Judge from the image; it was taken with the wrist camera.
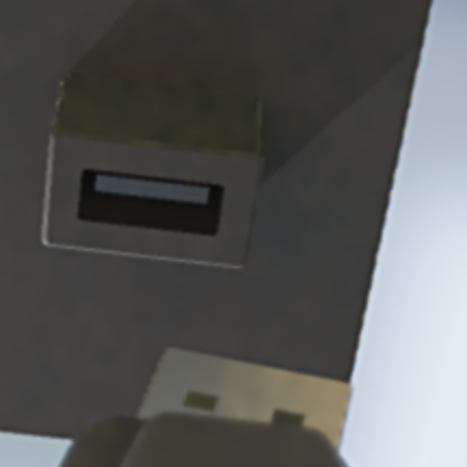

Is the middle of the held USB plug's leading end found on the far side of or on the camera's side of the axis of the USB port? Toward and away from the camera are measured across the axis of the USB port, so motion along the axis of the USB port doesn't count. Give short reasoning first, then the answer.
Tip at (254, 394), USB port at (150, 202)
Gap along the axis ≈ 41.8 mm
Pushed straight in, it lands at (246, 139)
Its miss has a component of 65.3 px towards the camera
Scale that way ≈ 11.1 px/mm
Offset = 65.3 / 11.1 = 5.9 mm
Final answer: camera's side
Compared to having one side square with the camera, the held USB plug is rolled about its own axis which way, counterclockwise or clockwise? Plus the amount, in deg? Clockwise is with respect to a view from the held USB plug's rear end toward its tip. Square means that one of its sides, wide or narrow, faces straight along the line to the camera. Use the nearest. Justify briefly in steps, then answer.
Across its tip, its midline runs from (161, 375) to (348, 413)
Square to the camera, that would run from (163, 365) to (345, 423)
So it's rolled about 7° counterclockwise
Final answer: 7° counterclockwise
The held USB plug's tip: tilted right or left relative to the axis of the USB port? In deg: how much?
10° right
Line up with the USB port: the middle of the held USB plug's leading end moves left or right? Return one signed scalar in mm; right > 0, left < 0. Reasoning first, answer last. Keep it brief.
Tip at (254, 394), USB port at (150, 202)
Gap along the axis ≈ 41.8 mm
Pushed straight in, it lands at (246, 139)
Its miss has a component of 93.8 px right
Scale that way ≈ 11.77 px/mm
Offset = 93.8 / 11.77 = 8.0 mm
Final answer: -8.0
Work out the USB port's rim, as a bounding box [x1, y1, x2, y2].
[76, 167, 225, 237]
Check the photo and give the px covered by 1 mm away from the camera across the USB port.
10.8
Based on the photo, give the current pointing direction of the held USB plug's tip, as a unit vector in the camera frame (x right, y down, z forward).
[0.22, -0.57, 0.79]
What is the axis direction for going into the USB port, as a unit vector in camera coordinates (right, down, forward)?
[0.04, -0.58, 0.81]
